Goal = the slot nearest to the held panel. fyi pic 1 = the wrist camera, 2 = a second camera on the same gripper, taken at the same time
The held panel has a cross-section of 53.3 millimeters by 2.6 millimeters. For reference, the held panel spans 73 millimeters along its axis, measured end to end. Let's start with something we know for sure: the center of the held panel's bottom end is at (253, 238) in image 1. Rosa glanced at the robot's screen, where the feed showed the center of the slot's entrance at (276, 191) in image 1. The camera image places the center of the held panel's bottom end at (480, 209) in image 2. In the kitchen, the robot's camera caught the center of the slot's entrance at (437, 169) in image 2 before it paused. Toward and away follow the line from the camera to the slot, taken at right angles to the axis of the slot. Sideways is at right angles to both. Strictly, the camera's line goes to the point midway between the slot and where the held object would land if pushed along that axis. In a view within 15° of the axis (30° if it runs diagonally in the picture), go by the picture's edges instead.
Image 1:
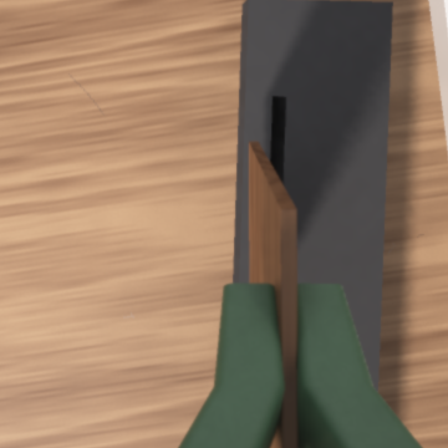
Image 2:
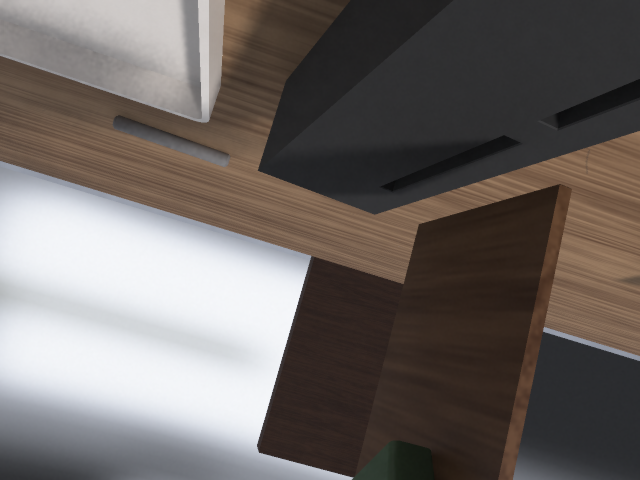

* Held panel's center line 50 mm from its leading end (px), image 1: (274, 314)
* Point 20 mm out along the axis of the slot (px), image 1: (285, 209)
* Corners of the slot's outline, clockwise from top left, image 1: (272, 96), (286, 97), (279, 286), (266, 285)
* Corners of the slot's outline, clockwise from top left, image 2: (380, 187), (504, 135), (521, 143), (392, 192)
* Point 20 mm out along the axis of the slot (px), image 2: (417, 250)
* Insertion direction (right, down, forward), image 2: [0.27, -0.94, 0.19]
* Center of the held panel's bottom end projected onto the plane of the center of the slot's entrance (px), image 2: (489, 170)
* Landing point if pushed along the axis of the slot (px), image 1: (251, 228)
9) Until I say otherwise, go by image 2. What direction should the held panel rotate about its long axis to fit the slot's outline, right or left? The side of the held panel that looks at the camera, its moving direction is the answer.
Right
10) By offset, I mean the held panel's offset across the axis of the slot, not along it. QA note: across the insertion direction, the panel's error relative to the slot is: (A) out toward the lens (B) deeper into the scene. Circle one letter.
A
